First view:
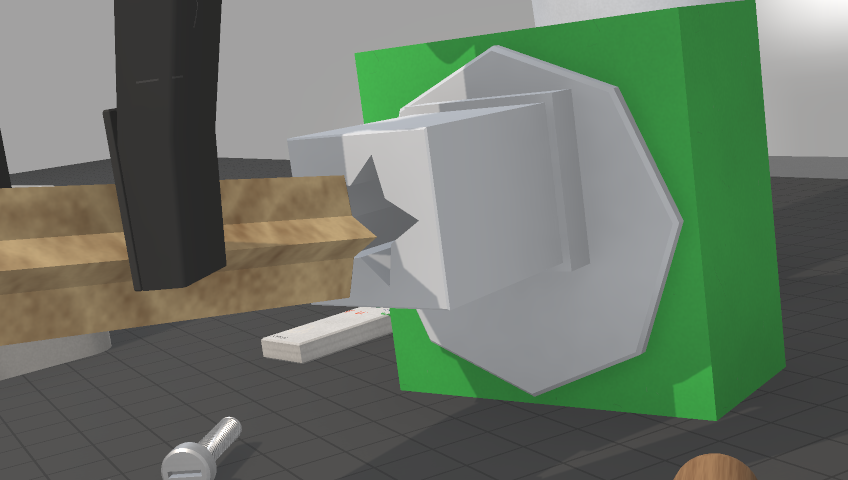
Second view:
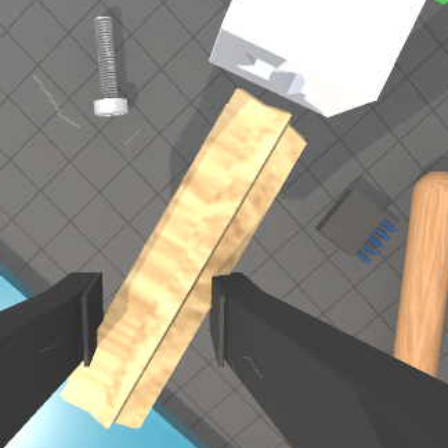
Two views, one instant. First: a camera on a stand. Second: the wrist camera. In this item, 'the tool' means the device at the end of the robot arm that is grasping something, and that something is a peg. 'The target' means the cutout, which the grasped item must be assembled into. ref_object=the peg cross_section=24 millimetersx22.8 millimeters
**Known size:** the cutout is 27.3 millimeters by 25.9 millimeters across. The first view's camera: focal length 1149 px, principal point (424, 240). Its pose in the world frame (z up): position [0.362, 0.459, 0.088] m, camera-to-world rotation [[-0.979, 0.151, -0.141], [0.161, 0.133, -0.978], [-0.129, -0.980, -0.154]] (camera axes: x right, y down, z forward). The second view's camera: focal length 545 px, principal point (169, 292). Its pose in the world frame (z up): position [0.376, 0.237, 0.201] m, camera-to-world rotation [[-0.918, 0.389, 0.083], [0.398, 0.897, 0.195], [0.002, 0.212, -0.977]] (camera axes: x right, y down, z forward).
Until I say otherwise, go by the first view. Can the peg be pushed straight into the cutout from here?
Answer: Not yet. Tilt the peg's back end 9° down in the image and 5° towards the camera, pivoting on its tip. Move the peg 1.3 mm up in the image. Then guide it straight in.
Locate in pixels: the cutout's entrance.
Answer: (364, 221)
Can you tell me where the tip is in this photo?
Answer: (337, 236)
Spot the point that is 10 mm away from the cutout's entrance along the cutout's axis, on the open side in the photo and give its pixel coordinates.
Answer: (331, 231)
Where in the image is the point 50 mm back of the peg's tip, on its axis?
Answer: (110, 255)
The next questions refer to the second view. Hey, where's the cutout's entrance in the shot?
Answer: (282, 79)
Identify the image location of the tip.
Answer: (267, 114)
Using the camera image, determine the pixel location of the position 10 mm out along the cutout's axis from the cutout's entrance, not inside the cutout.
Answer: (264, 117)
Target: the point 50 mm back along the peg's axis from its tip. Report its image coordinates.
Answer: (168, 283)
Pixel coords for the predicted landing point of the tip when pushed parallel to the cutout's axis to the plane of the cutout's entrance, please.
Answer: (282, 80)
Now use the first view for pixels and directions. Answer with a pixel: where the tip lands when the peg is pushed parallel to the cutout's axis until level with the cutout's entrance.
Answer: (366, 227)
